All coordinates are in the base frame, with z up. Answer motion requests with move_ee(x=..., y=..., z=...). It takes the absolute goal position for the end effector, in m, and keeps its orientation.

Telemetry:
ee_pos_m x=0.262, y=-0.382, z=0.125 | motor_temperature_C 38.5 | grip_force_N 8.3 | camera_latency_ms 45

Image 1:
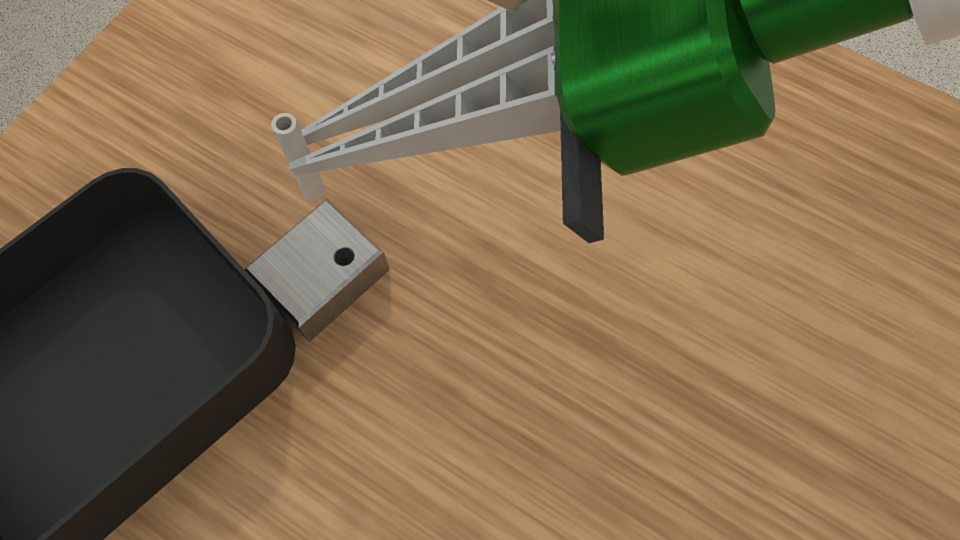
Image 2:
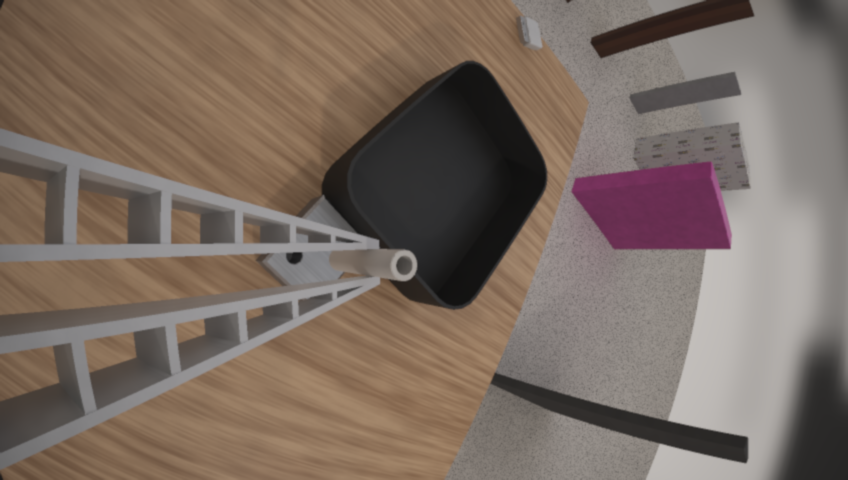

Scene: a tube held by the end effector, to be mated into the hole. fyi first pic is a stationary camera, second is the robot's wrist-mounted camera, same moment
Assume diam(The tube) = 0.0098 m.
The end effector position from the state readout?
x=0.262, y=-0.382, z=0.125

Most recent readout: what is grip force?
8.3 N
